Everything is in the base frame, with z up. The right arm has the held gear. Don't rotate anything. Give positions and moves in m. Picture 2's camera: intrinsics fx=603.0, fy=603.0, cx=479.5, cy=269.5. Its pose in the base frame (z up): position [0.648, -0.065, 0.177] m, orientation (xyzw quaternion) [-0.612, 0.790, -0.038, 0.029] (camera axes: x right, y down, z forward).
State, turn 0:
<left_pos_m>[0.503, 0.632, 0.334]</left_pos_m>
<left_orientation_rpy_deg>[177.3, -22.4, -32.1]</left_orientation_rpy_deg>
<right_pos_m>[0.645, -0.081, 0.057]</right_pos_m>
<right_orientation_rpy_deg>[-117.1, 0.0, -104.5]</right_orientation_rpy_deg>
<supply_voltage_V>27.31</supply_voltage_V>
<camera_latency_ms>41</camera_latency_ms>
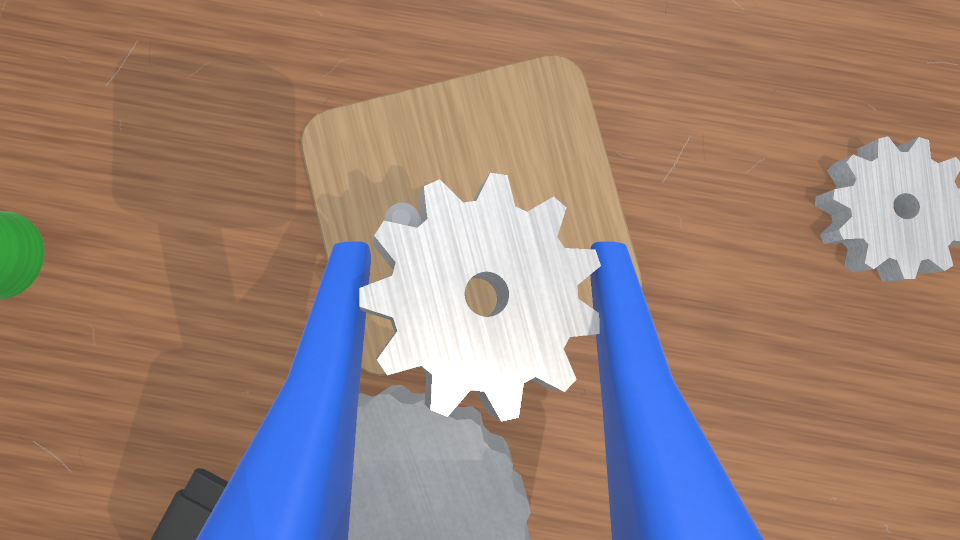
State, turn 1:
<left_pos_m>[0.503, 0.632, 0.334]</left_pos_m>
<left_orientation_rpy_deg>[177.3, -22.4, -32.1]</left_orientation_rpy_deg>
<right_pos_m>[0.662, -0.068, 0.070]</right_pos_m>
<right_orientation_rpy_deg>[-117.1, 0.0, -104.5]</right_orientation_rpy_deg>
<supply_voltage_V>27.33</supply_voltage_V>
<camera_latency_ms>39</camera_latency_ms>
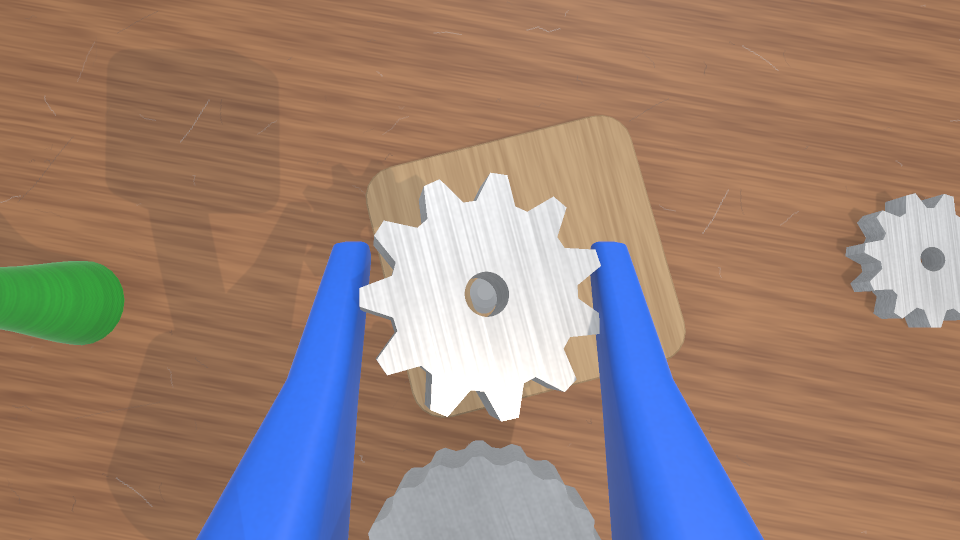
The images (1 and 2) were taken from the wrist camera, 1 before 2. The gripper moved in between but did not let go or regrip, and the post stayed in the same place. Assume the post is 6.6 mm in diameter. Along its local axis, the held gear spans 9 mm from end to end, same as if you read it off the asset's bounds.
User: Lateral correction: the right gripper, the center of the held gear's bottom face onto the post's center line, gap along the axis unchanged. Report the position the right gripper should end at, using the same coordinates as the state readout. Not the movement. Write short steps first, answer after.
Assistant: Now at [0.662, -0.068, 0.070]
Move by [0.002, -0.002, 0.000]
x: 0.662 + 0.002 = 0.664
y: -0.068 - 0.002 = -0.070
z: 0.070 + 0.000 = 0.070
Answer: [0.664, -0.070, 0.070]
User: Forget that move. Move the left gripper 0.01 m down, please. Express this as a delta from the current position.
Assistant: [0.000, 0.000, -0.010]
